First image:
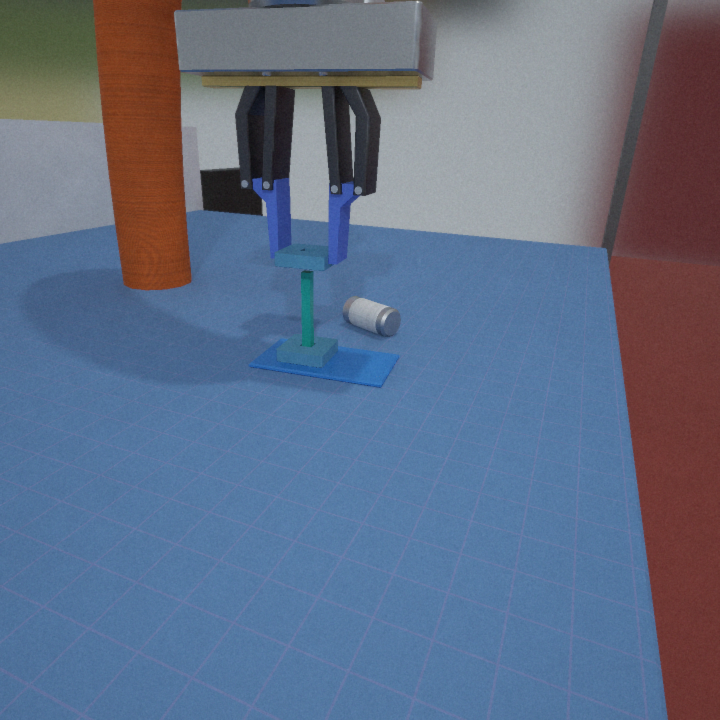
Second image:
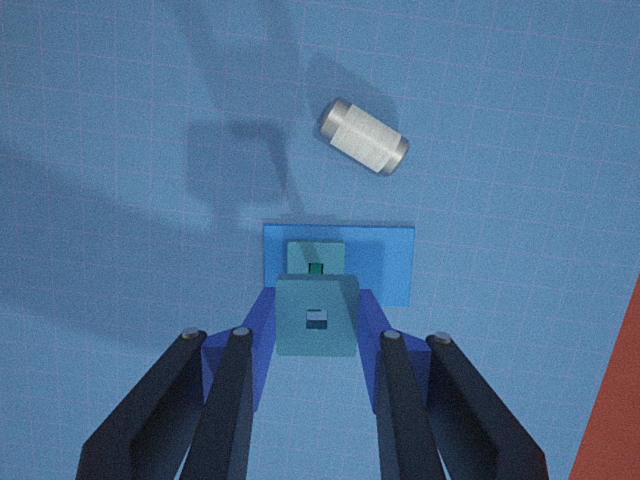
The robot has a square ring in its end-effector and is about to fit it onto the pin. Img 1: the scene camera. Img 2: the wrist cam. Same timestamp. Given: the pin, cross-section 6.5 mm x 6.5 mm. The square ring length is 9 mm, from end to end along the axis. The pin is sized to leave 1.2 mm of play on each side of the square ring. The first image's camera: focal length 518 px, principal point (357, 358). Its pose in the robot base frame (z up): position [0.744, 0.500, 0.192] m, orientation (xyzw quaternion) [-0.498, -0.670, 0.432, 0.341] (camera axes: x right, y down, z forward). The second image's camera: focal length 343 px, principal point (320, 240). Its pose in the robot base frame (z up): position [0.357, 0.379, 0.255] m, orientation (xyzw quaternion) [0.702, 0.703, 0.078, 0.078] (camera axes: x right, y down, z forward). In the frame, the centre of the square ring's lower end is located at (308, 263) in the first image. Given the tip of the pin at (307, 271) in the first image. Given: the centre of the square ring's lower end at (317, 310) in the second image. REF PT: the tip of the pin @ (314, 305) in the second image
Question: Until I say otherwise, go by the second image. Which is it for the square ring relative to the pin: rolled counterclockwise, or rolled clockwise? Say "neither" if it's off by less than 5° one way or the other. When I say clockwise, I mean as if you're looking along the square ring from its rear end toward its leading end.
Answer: neither

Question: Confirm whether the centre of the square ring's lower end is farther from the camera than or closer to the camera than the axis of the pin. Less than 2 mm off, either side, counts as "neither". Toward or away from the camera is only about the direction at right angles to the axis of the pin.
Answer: neither

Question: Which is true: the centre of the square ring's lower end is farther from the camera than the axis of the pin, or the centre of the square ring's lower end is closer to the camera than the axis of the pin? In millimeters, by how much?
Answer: farther, 0.1 mm
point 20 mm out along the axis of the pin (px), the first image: (306, 241)
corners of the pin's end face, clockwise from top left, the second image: (307, 298), (321, 298), (321, 311), (307, 311)
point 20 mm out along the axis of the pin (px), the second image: (313, 325)
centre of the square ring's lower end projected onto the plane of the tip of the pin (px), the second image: (317, 305)
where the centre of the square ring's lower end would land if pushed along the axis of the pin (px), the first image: (308, 271)

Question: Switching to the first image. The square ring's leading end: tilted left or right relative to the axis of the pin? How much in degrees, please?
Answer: 0°
